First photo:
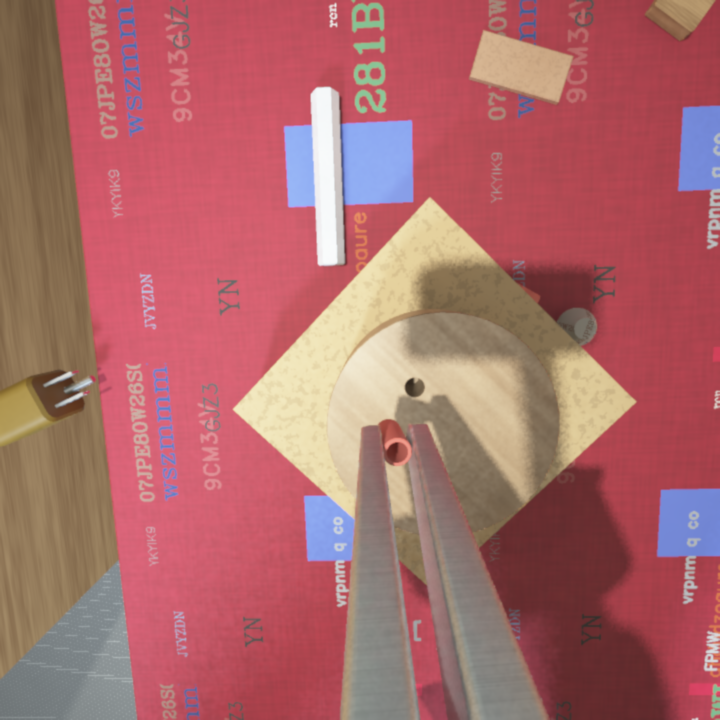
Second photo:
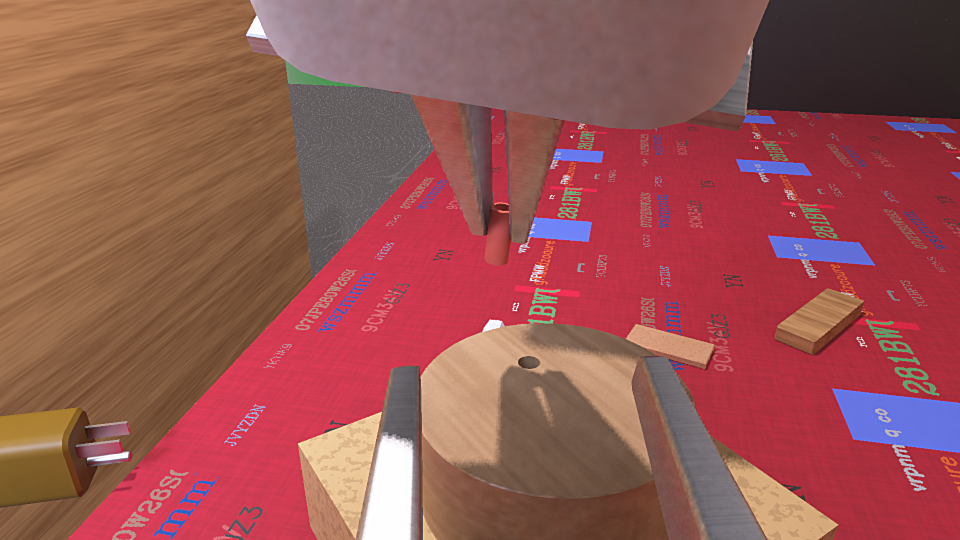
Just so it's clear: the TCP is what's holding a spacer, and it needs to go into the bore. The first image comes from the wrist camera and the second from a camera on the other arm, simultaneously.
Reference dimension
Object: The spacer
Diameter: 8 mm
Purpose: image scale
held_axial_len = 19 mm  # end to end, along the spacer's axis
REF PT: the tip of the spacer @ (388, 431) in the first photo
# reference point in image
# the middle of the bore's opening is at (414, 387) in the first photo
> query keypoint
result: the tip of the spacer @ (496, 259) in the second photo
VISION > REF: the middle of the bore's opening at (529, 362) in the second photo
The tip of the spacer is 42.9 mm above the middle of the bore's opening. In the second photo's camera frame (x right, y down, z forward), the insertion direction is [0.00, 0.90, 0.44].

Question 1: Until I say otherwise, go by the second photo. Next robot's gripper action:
Swing the spacer's tail end 6.2° left, pivoting on its tip. Shift the spacer 12.3 mm right and 3.2 mm farther from the camera. Then slide it straight in.
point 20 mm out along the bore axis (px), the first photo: (418, 398)
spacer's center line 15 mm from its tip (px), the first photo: (395, 447)
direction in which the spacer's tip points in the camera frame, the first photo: [-0.08, -0.15, 0.99]
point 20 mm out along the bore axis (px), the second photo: (530, 315)
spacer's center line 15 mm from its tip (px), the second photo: (501, 218)
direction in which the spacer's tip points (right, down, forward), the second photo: [-0.11, 0.88, 0.47]
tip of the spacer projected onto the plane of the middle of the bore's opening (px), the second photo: (495, 366)
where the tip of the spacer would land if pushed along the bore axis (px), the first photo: (386, 400)
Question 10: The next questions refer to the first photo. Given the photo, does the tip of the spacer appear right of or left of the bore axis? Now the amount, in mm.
left, 11.4 mm
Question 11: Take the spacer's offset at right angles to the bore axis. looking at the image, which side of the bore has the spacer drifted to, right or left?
left
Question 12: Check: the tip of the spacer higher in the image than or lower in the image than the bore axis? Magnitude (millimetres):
lower, 5.4 mm
